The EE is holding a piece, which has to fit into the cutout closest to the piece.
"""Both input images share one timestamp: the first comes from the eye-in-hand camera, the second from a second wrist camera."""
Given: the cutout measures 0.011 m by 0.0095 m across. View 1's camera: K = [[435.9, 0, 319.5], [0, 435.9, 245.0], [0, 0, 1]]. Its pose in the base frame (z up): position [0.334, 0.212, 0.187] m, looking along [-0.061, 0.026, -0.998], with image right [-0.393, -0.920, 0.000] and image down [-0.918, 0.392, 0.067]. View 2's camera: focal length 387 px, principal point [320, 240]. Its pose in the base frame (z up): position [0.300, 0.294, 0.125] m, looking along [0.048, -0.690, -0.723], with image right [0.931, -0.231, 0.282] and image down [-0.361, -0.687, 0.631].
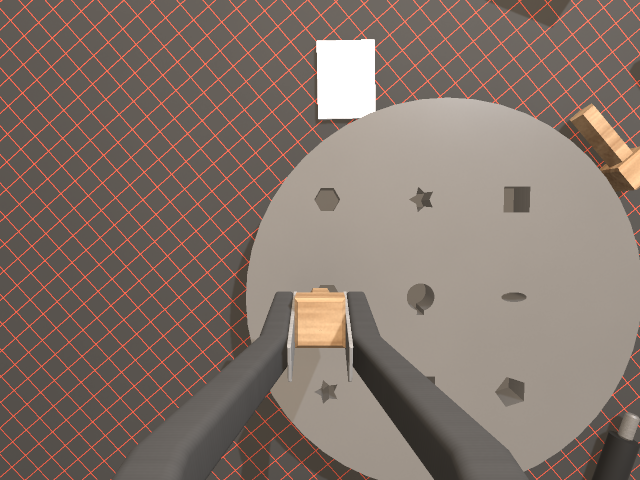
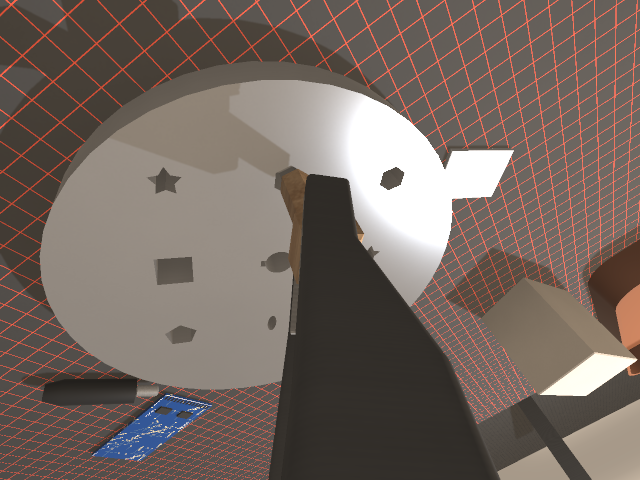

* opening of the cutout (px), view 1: [327, 297]
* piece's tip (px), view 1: [320, 300]
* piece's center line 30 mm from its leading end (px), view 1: [320, 318]
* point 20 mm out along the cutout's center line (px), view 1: [328, 307]
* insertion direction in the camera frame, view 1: [0.00, -0.07, 1.00]
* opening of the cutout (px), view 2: [289, 180]
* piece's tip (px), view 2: [295, 183]
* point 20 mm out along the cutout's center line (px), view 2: [304, 215]
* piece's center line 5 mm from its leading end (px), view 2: [299, 192]
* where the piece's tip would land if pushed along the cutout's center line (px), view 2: [290, 172]
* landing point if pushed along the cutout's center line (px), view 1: [320, 296]
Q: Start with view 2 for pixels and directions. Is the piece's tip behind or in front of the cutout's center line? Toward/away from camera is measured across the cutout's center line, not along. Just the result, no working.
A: in front
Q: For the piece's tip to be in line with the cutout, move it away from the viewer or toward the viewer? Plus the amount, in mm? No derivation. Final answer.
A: away, 2.4 mm
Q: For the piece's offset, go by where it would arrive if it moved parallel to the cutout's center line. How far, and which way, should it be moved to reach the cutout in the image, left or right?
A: 1.4 mm left
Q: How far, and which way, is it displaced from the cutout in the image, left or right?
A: 1.4 mm right
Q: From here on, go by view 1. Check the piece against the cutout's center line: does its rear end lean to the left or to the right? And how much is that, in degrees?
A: 0°
